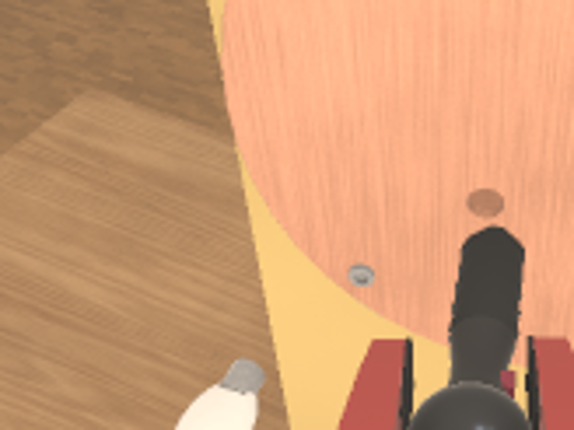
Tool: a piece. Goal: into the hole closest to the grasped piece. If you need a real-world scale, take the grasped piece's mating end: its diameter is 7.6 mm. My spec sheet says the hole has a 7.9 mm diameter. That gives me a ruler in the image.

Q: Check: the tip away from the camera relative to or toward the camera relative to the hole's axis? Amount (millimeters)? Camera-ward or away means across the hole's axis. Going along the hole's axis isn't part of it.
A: away, 2.5 mm
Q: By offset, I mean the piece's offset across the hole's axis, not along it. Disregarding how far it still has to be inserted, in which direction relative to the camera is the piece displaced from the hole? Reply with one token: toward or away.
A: away
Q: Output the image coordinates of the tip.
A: [494, 240]
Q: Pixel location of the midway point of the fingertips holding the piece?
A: [469, 361]
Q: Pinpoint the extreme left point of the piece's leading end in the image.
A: [476, 237]
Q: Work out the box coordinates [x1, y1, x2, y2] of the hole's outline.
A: [467, 188, 504, 218]
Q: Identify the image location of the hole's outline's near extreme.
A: [487, 188]
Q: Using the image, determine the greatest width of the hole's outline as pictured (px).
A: 38 px
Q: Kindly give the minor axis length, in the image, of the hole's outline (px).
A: 29 px
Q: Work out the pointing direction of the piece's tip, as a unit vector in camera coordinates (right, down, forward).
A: [0.11, -0.73, 0.68]
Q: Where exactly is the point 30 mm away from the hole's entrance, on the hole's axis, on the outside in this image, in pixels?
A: [473, 306]
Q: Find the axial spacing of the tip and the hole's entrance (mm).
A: 8.1 mm
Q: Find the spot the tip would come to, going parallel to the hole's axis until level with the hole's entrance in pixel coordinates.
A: [497, 214]
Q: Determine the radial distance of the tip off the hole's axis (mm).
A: 3.7 mm
